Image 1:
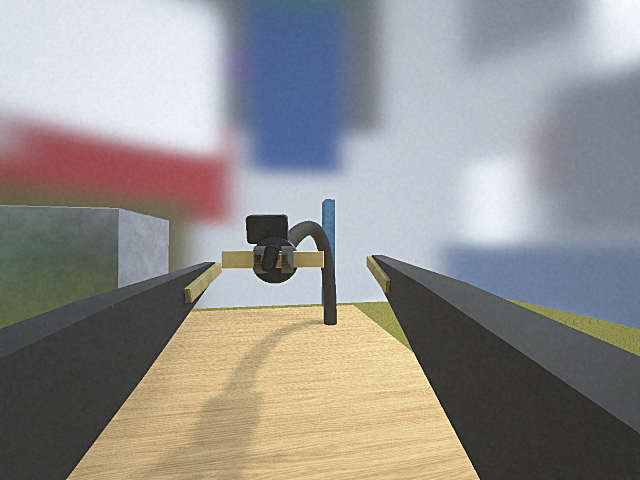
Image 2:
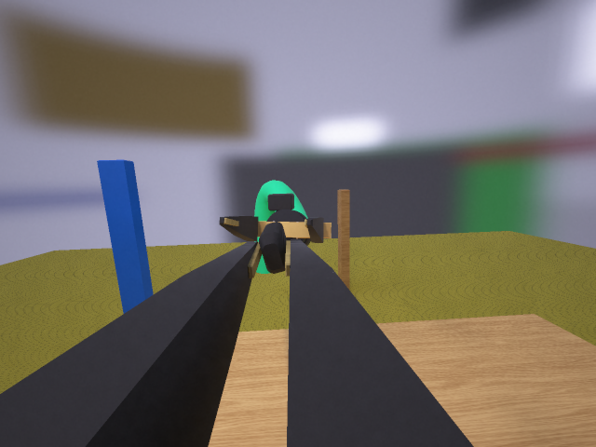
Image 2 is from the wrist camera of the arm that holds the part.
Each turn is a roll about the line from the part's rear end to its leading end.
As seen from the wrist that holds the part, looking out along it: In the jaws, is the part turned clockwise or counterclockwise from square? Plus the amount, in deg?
Counterclockwise, 12°
